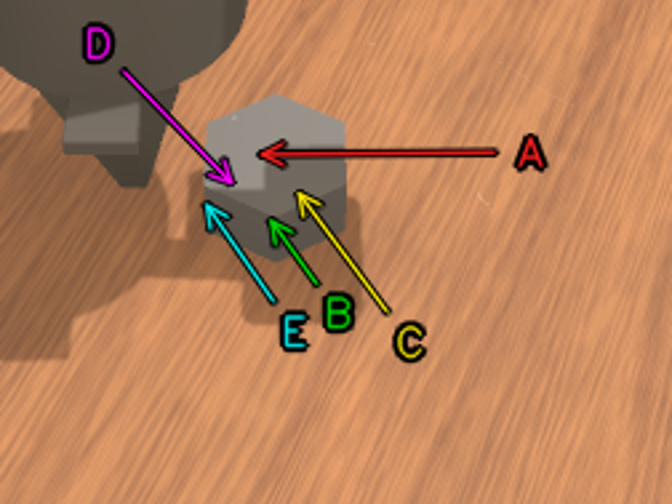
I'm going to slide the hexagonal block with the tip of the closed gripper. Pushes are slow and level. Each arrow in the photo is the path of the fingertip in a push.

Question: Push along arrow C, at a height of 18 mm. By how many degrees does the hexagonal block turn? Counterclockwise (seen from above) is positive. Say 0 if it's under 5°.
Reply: 0
